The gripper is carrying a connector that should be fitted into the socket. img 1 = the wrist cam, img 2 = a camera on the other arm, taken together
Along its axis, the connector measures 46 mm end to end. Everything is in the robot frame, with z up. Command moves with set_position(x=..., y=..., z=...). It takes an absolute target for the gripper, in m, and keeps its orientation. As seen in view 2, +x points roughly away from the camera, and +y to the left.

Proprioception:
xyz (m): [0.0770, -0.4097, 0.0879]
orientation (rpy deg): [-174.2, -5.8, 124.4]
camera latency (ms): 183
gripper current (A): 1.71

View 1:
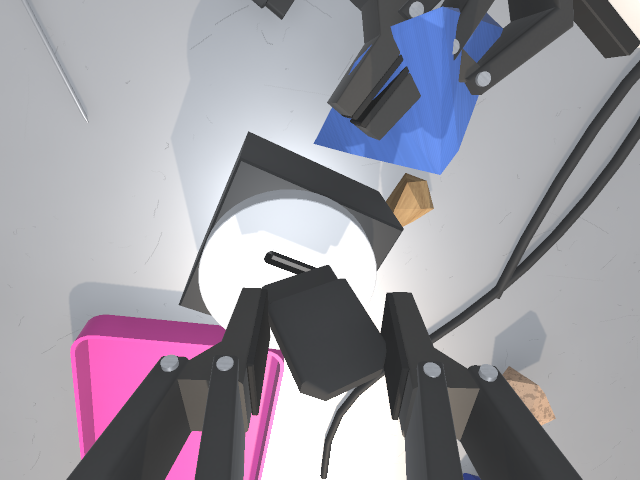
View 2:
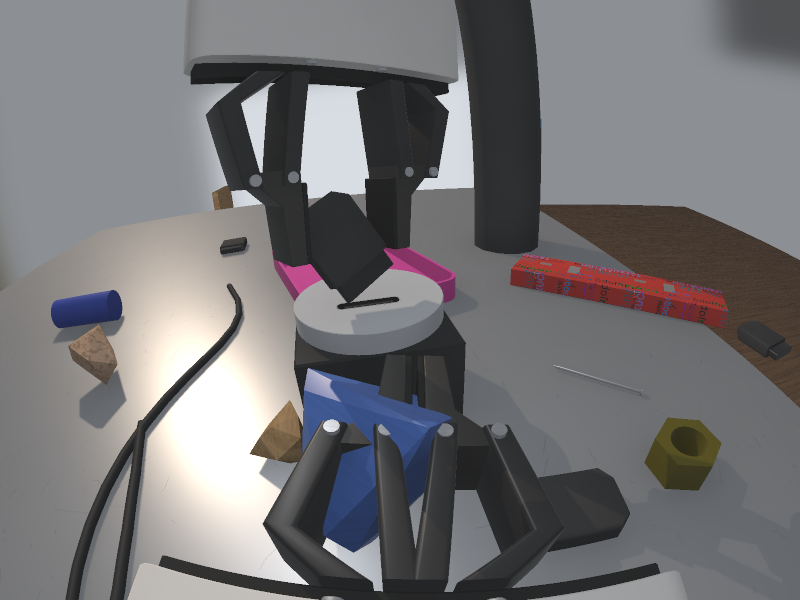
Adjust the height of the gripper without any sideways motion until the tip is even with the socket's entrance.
set_position(x=0.0770, y=-0.4097, z=0.0772)
